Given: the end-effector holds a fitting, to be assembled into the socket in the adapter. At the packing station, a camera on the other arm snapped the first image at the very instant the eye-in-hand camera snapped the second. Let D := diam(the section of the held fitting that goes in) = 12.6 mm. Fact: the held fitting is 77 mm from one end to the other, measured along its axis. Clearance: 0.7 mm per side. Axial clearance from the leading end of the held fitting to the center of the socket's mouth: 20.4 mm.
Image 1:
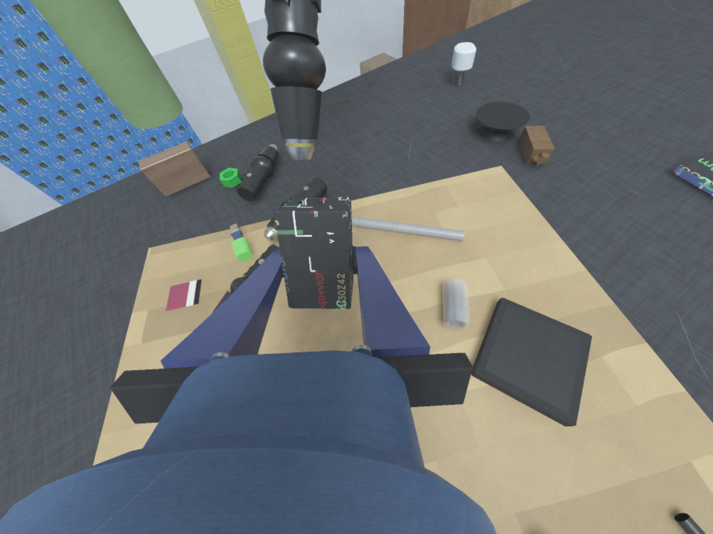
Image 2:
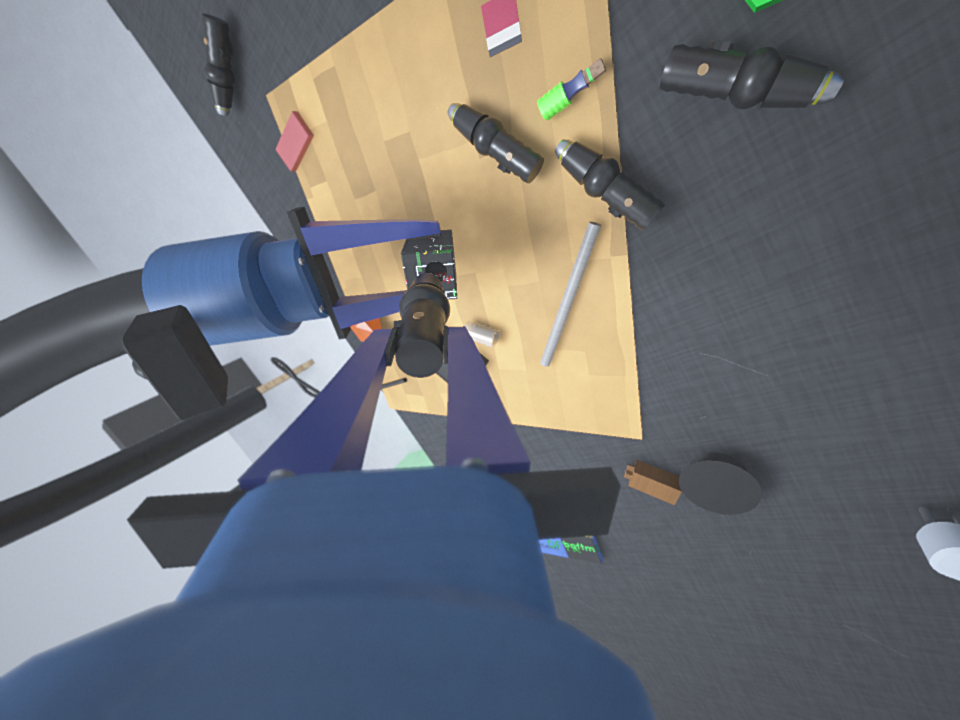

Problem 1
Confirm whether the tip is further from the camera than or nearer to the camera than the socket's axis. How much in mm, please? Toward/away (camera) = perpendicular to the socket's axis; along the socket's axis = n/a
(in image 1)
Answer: 2.9 mm nearer

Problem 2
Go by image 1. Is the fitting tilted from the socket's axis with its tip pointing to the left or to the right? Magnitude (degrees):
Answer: 2 degrees left

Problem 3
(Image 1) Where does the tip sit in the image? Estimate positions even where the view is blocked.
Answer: (300, 159)

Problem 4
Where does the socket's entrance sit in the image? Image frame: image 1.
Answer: (311, 201)

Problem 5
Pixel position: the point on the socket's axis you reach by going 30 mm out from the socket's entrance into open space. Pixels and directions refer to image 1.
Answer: (305, 135)

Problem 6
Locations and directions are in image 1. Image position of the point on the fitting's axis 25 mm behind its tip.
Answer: (296, 95)

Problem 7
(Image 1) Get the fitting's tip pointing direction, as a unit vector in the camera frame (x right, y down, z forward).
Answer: [-0.02, 0.91, 0.42]

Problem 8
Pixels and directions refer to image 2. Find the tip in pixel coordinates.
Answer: (428, 280)

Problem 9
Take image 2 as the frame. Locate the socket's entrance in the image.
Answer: (435, 272)

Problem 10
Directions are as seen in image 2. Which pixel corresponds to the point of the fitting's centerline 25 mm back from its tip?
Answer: (425, 300)

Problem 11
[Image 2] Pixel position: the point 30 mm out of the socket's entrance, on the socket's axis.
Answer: (434, 290)

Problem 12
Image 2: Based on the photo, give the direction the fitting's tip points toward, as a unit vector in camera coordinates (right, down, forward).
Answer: [-0.08, -0.57, 0.82]

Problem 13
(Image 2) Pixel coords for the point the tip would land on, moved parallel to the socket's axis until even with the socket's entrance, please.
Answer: (429, 268)

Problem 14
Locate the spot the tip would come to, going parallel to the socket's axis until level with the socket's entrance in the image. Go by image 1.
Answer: (305, 203)
